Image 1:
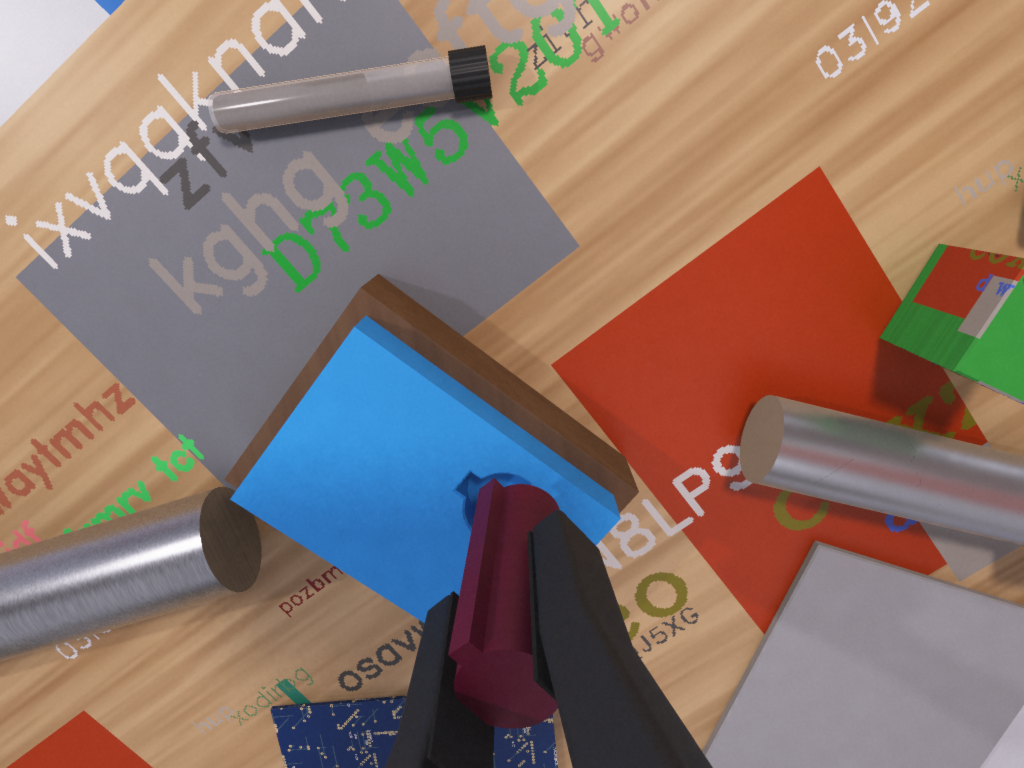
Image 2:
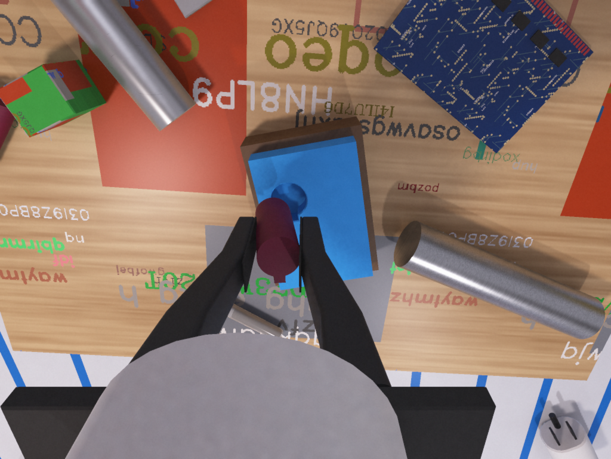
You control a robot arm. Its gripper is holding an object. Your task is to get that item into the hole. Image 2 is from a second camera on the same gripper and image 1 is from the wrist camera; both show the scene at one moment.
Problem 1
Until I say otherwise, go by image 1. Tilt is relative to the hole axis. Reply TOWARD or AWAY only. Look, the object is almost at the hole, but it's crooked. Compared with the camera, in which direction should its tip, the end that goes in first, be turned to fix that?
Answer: AWAY
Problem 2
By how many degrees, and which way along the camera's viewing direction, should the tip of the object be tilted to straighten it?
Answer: 7° away from the camera
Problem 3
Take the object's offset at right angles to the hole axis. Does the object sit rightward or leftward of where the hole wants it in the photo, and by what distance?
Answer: Rightward, 4.2 mm
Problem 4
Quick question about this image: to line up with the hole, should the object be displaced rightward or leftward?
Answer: It should be displaced leftward.
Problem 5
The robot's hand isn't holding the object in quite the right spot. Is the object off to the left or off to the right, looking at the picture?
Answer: It's off to the right.
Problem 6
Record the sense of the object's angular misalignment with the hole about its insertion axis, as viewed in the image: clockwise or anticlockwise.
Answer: clockwise
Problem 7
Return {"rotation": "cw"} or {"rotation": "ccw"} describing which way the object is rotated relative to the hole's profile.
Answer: {"rotation": "cw"}
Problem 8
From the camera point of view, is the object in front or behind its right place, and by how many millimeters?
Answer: In front, 5.8 mm
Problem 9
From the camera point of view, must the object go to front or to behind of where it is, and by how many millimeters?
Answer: To behind, 5.8 mm
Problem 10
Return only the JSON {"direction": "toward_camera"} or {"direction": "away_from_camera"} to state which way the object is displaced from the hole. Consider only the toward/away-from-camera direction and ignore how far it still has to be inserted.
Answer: {"direction": "toward_camera"}
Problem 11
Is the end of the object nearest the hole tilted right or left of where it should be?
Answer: right
